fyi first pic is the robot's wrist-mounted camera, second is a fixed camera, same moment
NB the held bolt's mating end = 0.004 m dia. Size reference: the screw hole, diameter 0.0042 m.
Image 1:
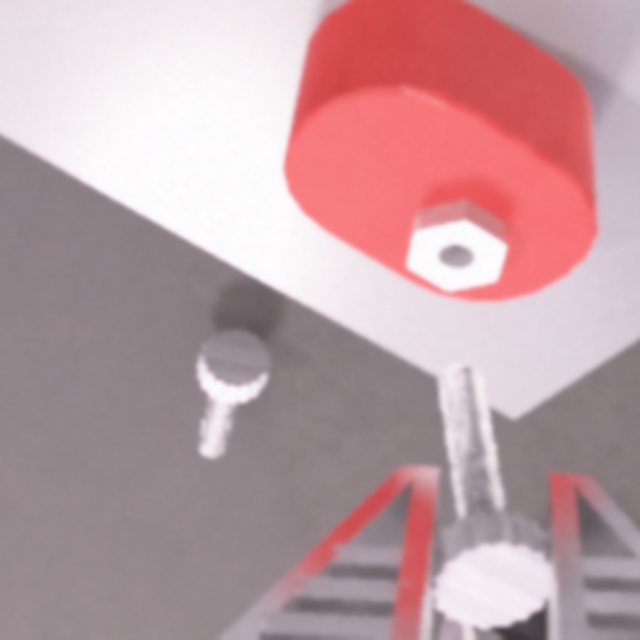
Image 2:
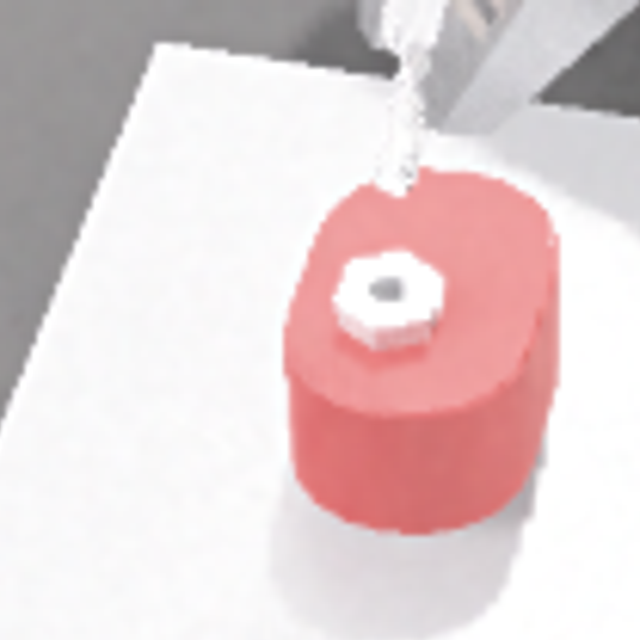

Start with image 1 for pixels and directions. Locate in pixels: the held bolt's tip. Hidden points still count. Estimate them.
(460, 377)

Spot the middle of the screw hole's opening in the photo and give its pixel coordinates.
(456, 256)

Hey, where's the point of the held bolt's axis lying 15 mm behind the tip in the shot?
(482, 514)

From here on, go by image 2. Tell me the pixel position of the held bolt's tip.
(394, 178)

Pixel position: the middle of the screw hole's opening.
(389, 289)

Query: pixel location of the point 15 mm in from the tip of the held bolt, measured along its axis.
(425, 61)

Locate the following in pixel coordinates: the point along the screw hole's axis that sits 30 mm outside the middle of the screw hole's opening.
(379, 38)

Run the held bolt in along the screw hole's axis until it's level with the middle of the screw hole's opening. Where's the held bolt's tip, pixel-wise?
(398, 295)

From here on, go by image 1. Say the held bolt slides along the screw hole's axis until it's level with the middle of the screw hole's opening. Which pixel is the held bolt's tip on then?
(466, 253)

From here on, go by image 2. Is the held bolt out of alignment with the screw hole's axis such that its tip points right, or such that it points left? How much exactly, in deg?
12° left

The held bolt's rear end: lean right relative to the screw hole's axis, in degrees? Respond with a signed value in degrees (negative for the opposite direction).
+12

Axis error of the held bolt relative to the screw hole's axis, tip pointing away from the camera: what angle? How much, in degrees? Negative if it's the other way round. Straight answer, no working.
+5

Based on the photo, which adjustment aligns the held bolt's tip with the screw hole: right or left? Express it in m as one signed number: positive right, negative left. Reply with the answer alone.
-0.0008

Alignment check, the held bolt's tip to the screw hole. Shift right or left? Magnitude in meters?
0.0008 m left

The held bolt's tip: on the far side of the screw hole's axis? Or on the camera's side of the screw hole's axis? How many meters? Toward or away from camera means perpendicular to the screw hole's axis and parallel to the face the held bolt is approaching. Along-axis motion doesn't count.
0.0007 m to the camera's side

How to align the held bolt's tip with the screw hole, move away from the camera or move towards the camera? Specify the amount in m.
0.0007 m away

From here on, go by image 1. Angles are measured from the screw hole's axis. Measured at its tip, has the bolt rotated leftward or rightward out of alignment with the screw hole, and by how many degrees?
Leftward, 9°

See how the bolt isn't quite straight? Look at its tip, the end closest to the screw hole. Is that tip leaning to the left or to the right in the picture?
Left

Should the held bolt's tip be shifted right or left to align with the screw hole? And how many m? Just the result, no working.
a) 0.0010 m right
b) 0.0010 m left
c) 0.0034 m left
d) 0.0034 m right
b

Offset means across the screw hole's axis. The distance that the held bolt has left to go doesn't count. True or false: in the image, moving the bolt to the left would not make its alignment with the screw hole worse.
True
